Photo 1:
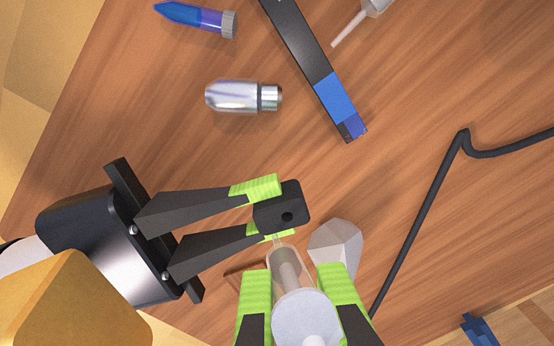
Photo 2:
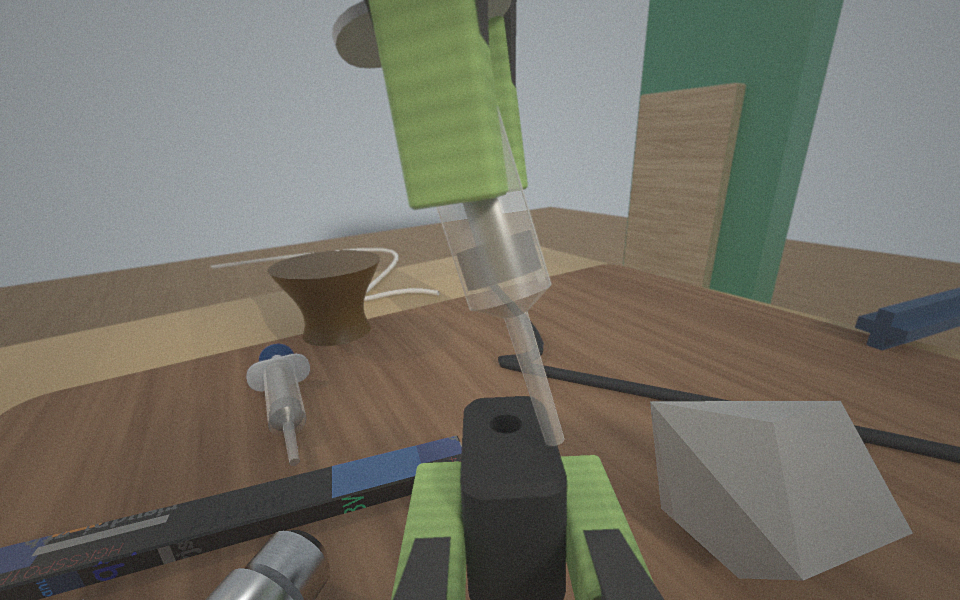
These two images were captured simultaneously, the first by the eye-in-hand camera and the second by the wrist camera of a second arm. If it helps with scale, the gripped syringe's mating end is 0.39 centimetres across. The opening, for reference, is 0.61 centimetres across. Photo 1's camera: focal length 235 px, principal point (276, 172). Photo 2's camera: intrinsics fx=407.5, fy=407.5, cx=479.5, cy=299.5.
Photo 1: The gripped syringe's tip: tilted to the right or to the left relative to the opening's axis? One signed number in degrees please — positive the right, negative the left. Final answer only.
-7
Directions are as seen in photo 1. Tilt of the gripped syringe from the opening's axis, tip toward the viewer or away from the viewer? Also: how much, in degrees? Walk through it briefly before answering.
If it were straight, the gripped syringe would be seen about 38° from end-on
It's seen about 22° from end-on
Its back end leans 38 - 22 = 16° toward the viewer, so its tip points away from the viewer
So: away, 16°
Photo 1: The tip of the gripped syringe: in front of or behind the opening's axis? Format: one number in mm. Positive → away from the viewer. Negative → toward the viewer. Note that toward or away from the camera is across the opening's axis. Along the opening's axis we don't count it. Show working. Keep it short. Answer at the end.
Photo 1: tip at (274, 236), opening at (287, 216)
Photo 2: tip at (555, 440), opening at (505, 423)
Let g be the gap along the axis, d the offset away from photo 1's camera, and s the offset to the right in photo 1
s ≈ -7.4 mm
In photo 1 it looks 8.6 mm out along the axis: 0.56 g + 0.83 d + 0.04 s = 8.6
In photo 2 it looks -2.9 mm out along the axis: 0.84 g - 0.09 d + 0.54 s = -2.9
Solving: g = 2.3 mm, d = 9.2 mm
So: 9.2
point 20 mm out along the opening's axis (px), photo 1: (291, 243)
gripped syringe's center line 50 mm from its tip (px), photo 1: (295, 295)
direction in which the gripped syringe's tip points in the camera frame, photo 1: [-0.14, -0.10, 0.99]
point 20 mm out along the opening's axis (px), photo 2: (502, 323)
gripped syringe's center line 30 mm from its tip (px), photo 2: (500, 266)
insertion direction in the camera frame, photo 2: [0.05, 0.96, 0.28]
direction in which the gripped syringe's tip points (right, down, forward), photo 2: [0.30, 0.95, 0.10]
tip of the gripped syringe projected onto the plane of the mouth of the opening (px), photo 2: (555, 453)
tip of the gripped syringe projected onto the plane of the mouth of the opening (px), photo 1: (274, 233)
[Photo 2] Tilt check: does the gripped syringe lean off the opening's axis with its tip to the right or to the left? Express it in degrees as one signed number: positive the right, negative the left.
16
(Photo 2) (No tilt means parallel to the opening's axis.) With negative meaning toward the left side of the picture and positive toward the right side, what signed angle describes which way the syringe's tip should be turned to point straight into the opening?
-16°
